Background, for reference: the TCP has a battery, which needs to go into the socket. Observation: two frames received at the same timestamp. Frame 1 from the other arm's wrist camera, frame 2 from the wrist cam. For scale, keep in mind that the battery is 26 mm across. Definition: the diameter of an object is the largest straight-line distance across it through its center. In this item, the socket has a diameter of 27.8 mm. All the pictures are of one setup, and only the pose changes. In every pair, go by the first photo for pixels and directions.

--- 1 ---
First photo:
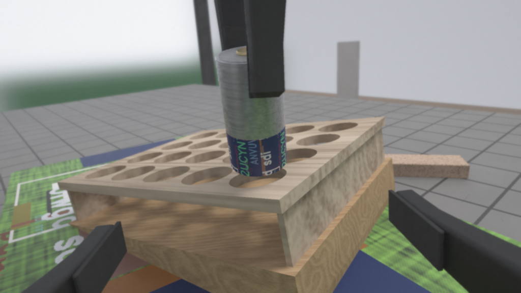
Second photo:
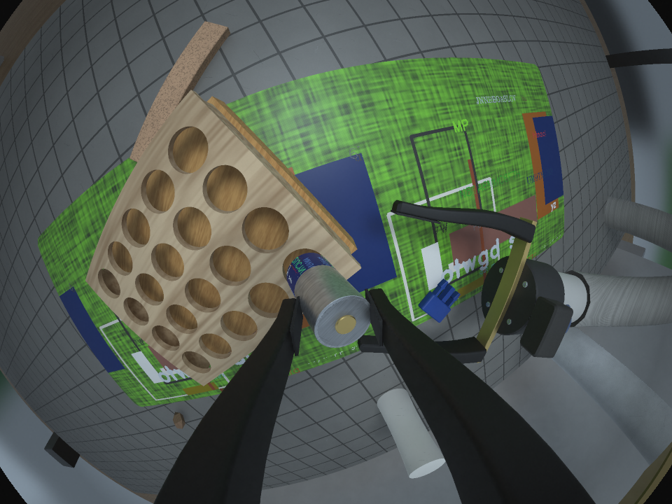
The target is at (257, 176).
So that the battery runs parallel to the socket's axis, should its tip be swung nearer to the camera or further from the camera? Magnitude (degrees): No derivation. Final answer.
18° nearer

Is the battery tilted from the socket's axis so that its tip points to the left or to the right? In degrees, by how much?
5° left

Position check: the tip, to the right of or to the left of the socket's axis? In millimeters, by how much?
2 mm right
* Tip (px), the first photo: (258, 161)
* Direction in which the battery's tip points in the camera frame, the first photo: [0.08, 0.86, 0.50]

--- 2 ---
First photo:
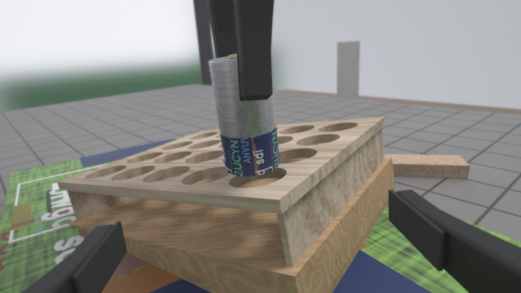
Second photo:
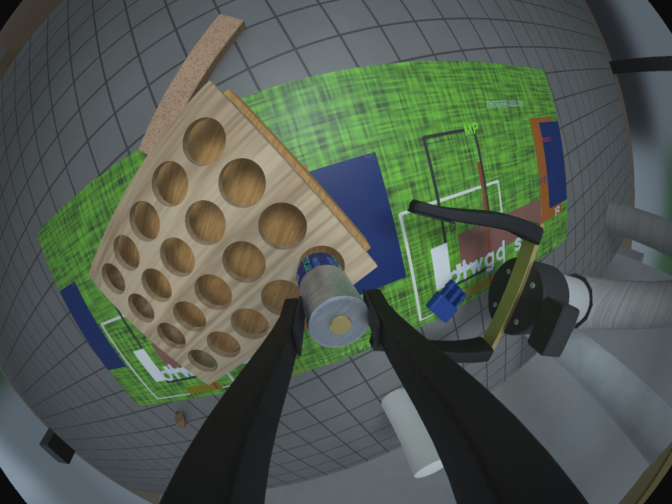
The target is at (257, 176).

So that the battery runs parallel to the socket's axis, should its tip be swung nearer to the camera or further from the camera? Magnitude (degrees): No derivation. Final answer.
9° nearer

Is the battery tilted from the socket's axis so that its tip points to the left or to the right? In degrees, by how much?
4° left

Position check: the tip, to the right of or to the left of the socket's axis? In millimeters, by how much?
1 mm left
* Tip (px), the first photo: (252, 164)
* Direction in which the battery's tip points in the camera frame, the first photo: [0.10, 0.93, 0.35]

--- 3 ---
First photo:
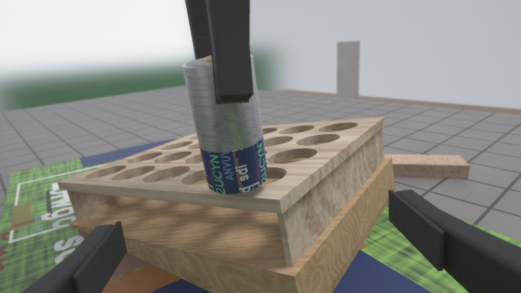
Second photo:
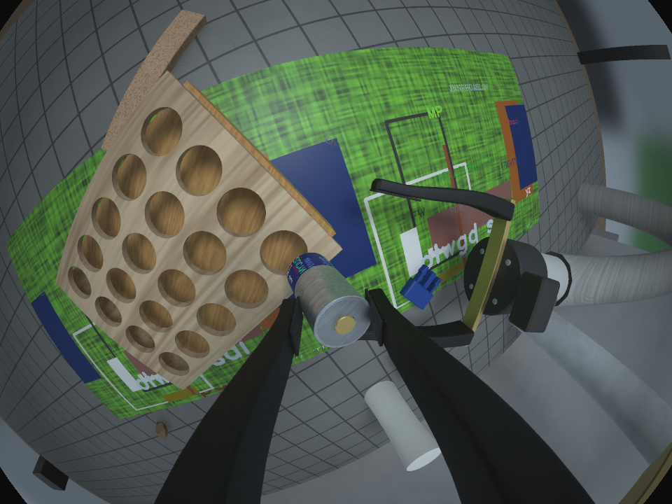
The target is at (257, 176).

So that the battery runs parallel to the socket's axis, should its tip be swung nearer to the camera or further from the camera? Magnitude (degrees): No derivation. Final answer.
11° nearer

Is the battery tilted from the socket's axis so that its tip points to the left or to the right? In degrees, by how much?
2° left

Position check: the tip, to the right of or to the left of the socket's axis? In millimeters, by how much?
9 mm left
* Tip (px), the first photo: (237, 178)
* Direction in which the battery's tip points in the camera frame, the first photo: [0.12, 0.91, 0.39]

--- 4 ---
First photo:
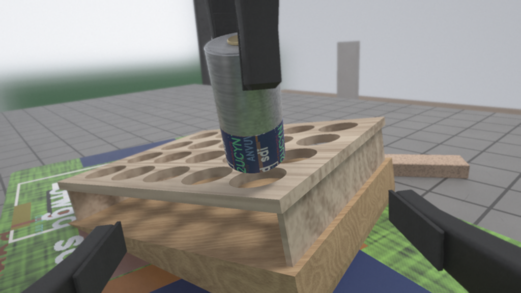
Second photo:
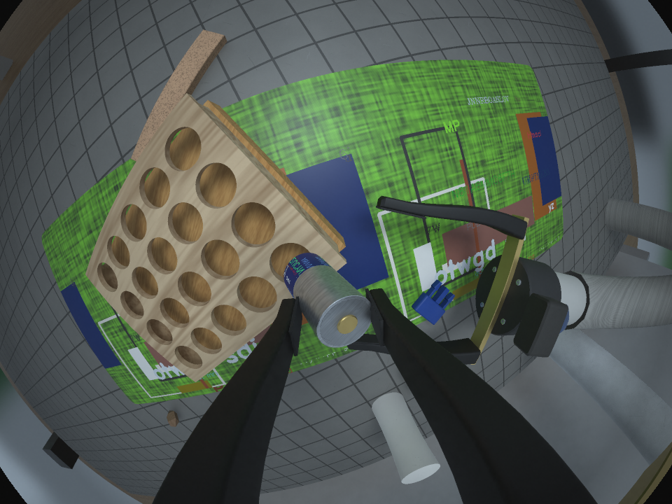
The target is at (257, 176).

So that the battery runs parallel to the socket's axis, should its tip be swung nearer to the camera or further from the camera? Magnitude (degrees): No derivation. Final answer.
22° nearer

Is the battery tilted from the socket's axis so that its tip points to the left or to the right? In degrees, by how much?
3° left

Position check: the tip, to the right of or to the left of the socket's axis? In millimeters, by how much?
1 mm right
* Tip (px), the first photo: (255, 155)
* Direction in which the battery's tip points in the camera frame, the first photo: [0.10, 0.82, 0.57]

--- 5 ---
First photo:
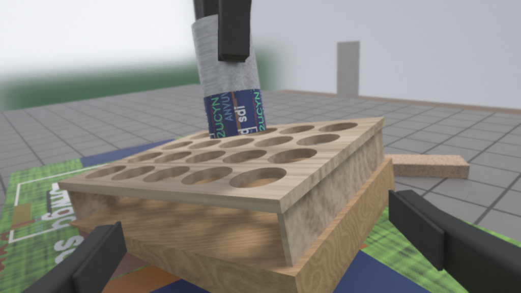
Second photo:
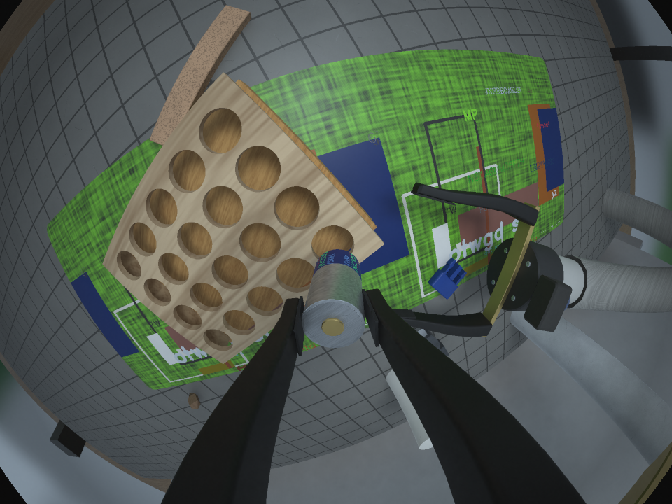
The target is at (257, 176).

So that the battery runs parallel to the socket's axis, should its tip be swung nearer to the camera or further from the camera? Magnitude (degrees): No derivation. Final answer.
8° further

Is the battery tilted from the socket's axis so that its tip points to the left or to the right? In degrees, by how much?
2° left

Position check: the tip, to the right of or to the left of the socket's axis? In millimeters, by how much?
5 mm left
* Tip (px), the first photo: (238, 134)
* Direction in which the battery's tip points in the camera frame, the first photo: [0.16, 0.98, 0.08]
